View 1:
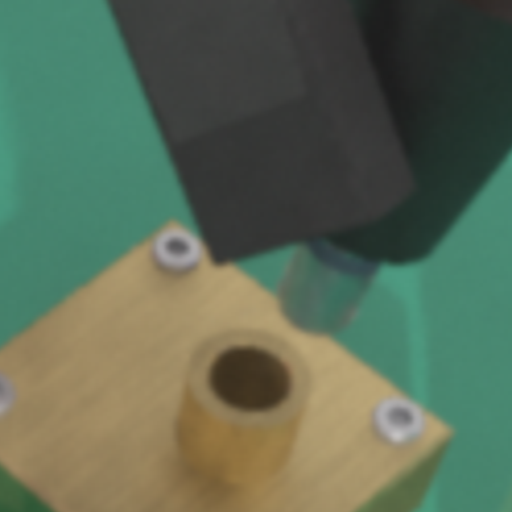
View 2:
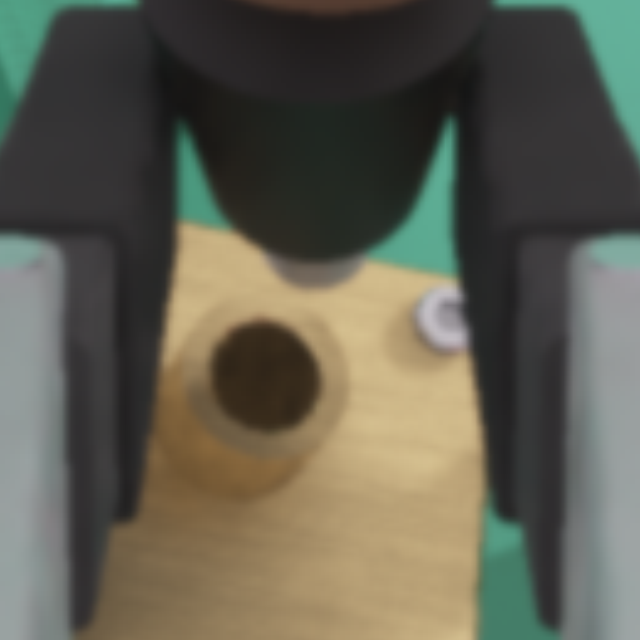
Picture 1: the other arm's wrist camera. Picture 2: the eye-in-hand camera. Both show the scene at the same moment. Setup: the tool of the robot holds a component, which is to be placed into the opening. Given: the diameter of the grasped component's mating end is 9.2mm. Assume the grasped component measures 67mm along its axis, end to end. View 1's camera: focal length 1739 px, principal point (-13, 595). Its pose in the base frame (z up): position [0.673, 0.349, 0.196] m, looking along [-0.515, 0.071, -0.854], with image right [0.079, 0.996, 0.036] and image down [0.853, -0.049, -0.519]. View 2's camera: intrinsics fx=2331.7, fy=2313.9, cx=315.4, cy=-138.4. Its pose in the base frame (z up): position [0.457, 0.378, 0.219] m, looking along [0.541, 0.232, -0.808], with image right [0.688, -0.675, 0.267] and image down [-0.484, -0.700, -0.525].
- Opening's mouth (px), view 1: (249, 376)
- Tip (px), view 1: (309, 314)
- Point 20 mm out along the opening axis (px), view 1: (279, 264)
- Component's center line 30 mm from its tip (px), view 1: (426, 89)
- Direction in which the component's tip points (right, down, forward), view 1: [-0.26, 0.63, 0.73]
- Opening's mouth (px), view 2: (266, 374)
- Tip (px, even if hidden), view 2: (315, 250)
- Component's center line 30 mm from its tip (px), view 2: (315, 60)
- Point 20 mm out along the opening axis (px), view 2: (328, 289)
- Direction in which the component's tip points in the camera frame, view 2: [0.00, 0.60, 0.80]
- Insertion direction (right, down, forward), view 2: [-0.27, 0.52, 0.81]
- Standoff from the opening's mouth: 15.8 mm
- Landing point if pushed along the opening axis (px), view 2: (268, 318)
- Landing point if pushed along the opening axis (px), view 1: (284, 400)
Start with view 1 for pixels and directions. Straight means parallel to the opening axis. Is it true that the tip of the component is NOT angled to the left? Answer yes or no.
no
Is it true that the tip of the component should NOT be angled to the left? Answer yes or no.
yes
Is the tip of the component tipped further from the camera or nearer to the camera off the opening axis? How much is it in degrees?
Nearer, 13°
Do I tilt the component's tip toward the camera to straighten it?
No.
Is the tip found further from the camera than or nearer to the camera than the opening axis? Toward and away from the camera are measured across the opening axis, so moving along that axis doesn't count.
Nearer
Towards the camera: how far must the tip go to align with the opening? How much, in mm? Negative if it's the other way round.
-2.1
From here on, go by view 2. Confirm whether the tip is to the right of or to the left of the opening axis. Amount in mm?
Right, 0.1 mm
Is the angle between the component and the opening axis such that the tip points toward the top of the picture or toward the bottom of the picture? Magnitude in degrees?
Down, 4°
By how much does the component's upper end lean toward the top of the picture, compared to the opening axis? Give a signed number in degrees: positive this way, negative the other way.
+4
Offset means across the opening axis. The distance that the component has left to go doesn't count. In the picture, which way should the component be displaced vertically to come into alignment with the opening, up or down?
Down
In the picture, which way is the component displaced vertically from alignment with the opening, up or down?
Up
